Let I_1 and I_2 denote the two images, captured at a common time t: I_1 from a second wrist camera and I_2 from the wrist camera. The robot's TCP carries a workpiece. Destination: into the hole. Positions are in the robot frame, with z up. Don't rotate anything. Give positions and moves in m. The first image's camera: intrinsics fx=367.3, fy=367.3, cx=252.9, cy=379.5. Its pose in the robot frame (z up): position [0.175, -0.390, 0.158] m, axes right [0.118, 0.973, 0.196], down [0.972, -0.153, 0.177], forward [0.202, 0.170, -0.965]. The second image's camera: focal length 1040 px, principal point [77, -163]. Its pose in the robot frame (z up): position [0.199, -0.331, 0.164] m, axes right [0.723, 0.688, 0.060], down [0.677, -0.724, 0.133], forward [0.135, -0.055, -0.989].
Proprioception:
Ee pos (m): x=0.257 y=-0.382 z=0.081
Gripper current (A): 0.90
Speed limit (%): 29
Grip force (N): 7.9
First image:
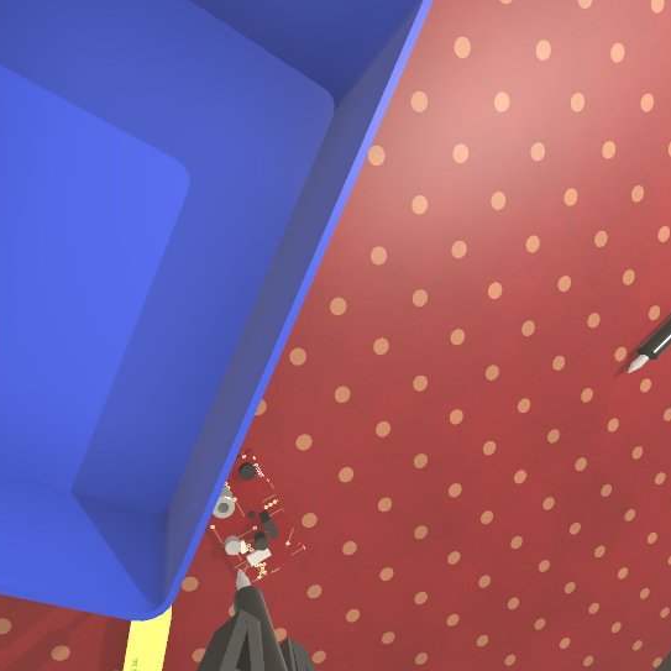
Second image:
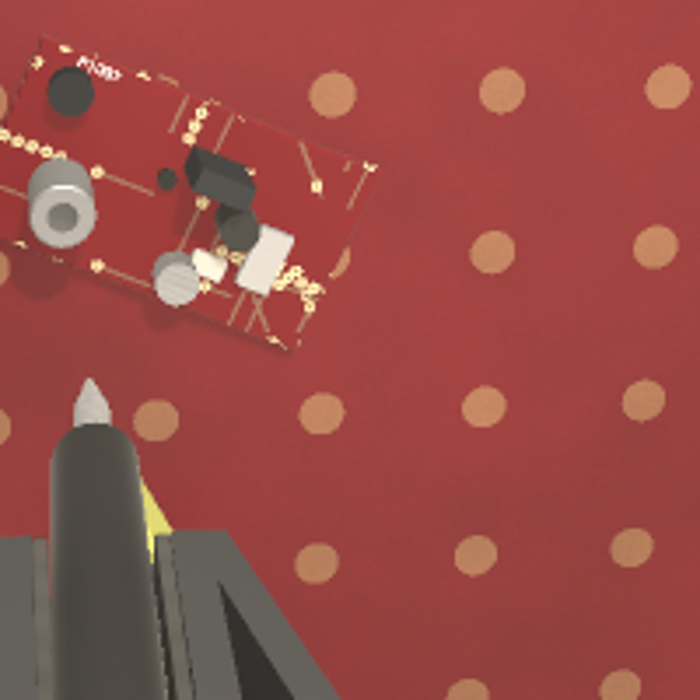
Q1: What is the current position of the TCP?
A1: x=0.257 y=-0.382 z=0.081
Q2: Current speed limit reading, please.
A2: 29%
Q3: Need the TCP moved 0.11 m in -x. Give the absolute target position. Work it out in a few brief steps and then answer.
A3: Now at x=0.257 y=-0.382 z=0.081
Move by x=-0.110 y=0.000 z=0.000
x: 0.257 - 0.110 = 0.147
y: -0.382 + 0.000 = -0.382
z: 0.081 + 0.000 = 0.081
Answer: x=0.147 y=-0.382 z=0.081
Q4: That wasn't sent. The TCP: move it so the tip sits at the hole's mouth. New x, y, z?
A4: x=0.256 y=-0.383 z=0.043
